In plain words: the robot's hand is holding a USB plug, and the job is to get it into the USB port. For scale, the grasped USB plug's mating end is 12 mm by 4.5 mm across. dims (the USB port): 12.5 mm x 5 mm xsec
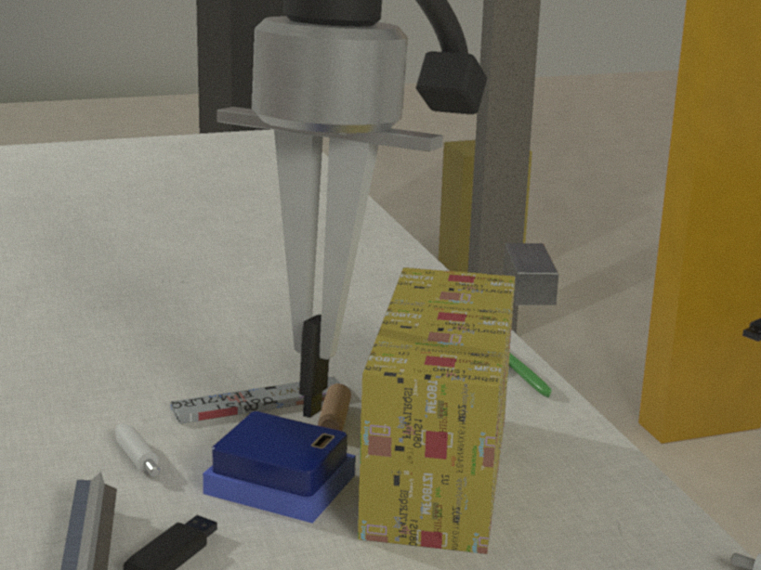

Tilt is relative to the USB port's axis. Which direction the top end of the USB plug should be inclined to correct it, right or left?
It should be inclined to the left.
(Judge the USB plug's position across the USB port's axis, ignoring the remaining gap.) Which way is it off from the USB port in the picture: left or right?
Left
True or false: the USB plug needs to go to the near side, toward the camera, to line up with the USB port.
True
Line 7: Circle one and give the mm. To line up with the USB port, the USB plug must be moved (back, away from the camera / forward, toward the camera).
Forward, toward the camera, 7 mm
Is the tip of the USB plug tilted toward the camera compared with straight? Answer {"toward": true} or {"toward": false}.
{"toward": true}
